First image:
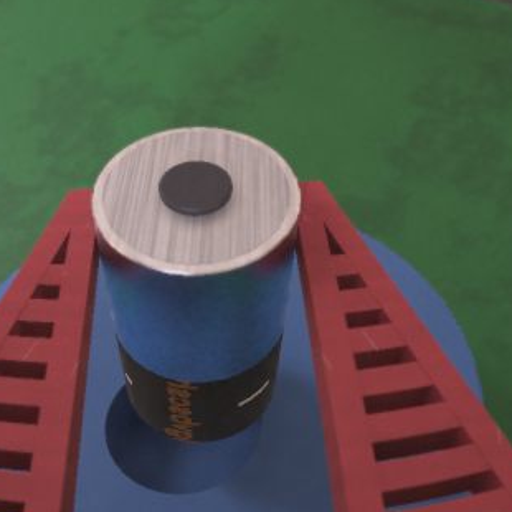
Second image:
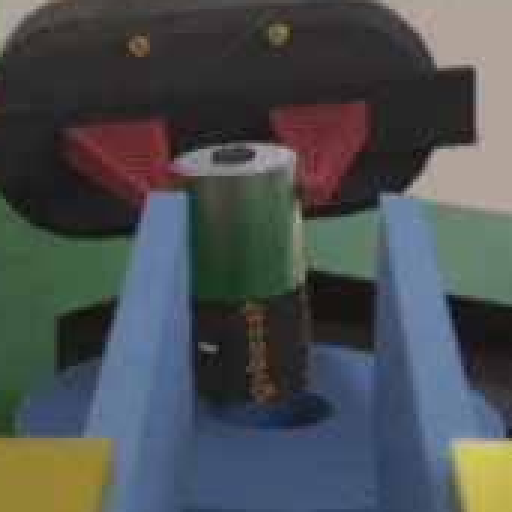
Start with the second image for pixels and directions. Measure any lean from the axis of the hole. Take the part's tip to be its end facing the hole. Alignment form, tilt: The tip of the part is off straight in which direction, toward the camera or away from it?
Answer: The tip is off straight by 4° away from the camera.
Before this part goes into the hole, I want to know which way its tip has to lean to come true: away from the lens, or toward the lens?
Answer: Toward the lens
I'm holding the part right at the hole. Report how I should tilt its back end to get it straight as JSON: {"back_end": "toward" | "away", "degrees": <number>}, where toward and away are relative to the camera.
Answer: {"back_end": "away", "degrees": 4}
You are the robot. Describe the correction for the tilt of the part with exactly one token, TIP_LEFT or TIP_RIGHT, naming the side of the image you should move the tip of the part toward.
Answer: TIP_LEFT
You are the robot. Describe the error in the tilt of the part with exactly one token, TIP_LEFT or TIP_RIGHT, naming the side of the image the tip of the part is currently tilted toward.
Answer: TIP_RIGHT
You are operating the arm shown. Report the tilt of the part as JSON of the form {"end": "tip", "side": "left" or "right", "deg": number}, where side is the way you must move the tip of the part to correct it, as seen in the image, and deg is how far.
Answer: {"end": "tip", "side": "left", "deg": 6}
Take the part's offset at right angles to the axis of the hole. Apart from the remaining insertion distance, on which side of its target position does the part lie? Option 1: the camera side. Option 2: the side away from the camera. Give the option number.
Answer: 1
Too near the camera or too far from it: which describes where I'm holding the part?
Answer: Too near the camera.
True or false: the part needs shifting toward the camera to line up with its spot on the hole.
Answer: False
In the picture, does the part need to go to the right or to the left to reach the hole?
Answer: It needs to go to the right.
